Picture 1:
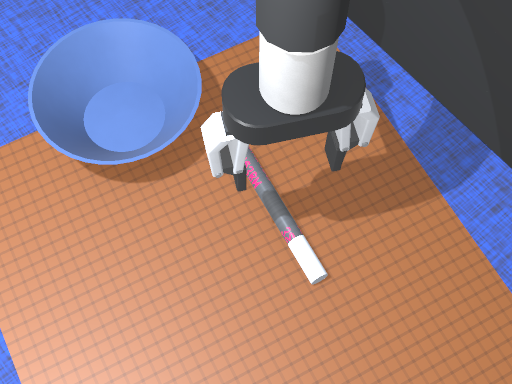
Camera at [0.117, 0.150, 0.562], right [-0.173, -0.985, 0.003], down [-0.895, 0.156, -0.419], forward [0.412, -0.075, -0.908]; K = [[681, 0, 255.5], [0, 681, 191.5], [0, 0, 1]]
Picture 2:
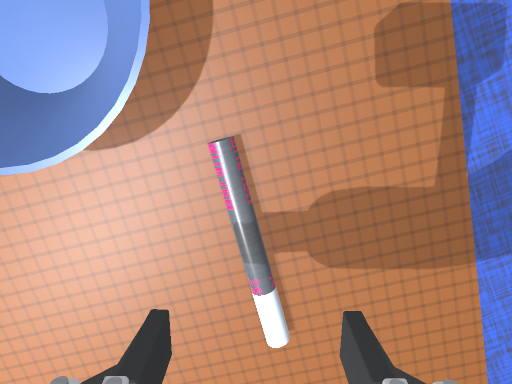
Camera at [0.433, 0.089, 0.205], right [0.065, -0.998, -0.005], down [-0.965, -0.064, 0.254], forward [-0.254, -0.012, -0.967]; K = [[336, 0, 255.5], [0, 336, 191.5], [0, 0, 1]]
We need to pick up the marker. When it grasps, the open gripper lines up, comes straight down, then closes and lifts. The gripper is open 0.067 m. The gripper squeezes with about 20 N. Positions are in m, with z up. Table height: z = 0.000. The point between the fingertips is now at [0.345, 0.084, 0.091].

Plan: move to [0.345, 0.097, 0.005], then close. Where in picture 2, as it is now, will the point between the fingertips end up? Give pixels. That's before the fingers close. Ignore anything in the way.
[236, 243]

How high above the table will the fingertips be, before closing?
0.005 m

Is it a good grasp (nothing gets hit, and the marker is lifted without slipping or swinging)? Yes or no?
Yes

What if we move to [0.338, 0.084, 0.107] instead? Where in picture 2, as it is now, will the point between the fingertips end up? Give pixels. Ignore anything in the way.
[254, 381]

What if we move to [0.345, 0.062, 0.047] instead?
[299, 281]

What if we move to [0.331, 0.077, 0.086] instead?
[271, 355]

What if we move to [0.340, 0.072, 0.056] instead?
[280, 298]
